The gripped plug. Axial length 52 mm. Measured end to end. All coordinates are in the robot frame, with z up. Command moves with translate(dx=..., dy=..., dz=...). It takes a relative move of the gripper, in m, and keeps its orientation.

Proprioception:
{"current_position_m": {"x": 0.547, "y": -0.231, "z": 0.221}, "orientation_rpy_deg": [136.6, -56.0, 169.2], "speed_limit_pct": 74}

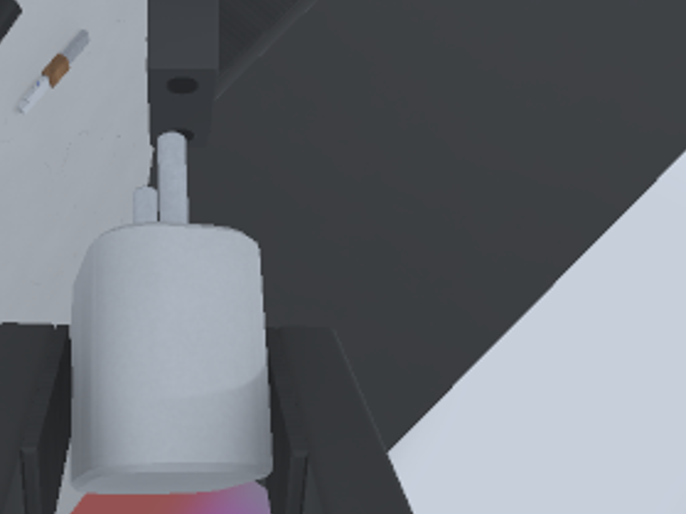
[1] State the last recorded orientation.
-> [136.6, -56.0, 169.2]
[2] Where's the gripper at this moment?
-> {"x": 0.547, "y": -0.231, "z": 0.221}
